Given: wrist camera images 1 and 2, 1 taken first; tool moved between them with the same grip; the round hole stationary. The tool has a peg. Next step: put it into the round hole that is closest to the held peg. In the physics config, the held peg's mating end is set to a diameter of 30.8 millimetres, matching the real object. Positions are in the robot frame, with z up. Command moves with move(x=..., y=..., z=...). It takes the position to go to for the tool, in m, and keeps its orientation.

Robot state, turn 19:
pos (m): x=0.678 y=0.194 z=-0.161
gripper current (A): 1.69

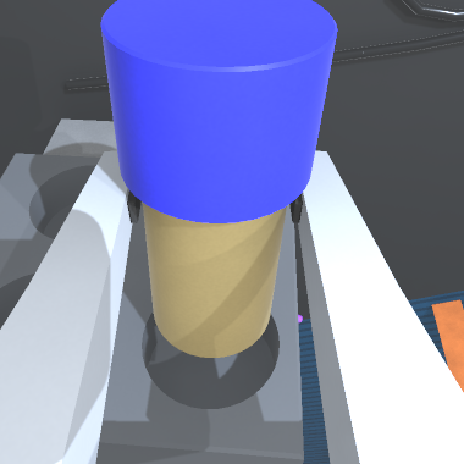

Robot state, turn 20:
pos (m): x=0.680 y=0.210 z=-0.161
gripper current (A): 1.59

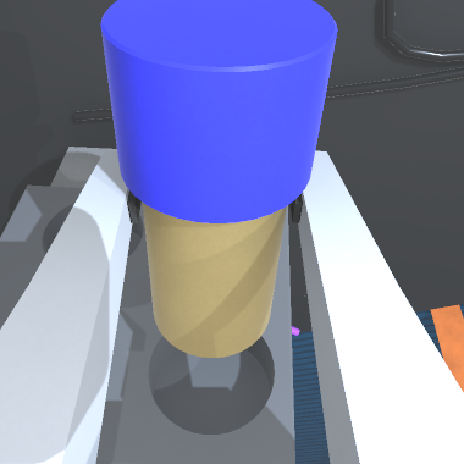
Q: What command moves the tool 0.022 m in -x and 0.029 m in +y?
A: move(x=0.658, y=0.239, z=-0.161)
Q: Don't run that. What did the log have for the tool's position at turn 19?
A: x=0.678 y=0.194 z=-0.161
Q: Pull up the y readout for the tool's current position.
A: 0.210 m
